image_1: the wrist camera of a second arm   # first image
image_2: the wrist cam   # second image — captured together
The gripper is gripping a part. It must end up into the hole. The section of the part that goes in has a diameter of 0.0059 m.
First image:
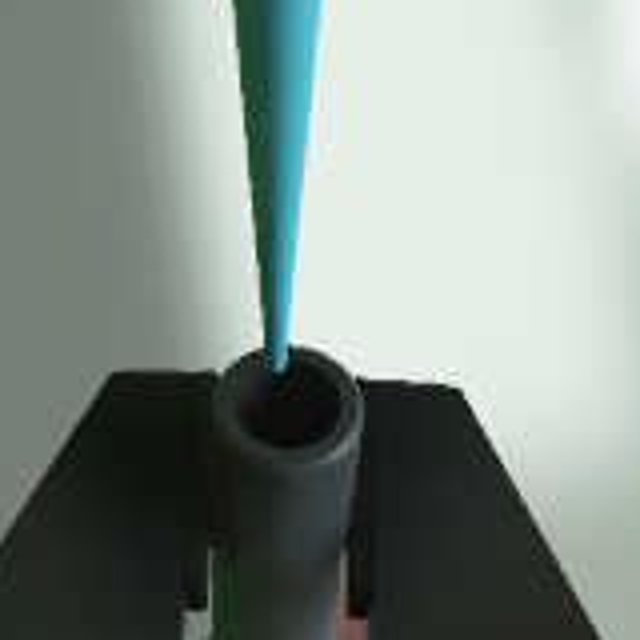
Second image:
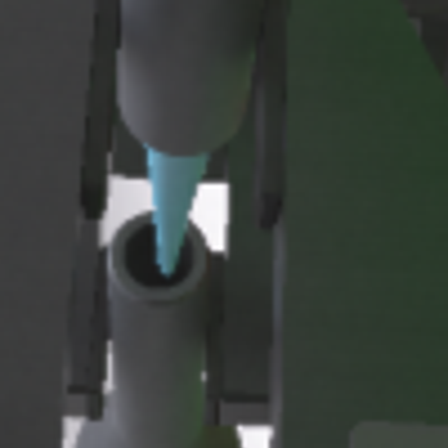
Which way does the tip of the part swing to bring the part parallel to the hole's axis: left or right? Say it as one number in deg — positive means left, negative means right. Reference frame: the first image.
2

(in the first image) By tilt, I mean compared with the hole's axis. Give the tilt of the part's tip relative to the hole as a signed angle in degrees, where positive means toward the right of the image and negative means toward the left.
+2°
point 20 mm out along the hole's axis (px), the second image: (158, 149)
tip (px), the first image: (275, 365)
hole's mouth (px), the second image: (158, 255)

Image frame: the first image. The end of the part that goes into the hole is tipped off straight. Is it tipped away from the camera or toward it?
toward

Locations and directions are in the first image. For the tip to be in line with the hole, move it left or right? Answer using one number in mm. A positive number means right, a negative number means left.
0.9

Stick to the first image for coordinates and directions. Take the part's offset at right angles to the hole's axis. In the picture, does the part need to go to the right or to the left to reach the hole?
It needs to go to the right.
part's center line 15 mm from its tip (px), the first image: (276, 187)
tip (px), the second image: (167, 268)
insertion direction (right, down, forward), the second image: [-0.01, 0.64, 0.77]
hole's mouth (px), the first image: (287, 403)
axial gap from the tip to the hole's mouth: 1.4 mm

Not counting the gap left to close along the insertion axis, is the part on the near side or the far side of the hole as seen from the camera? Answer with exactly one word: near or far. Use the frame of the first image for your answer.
far
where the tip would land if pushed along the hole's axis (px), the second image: (167, 275)
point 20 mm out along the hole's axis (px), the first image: (301, 197)
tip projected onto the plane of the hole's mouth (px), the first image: (275, 378)
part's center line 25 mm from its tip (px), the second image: (176, 169)

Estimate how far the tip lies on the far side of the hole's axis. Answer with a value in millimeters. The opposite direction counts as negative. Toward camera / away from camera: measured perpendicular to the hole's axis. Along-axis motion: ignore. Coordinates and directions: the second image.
-1.9
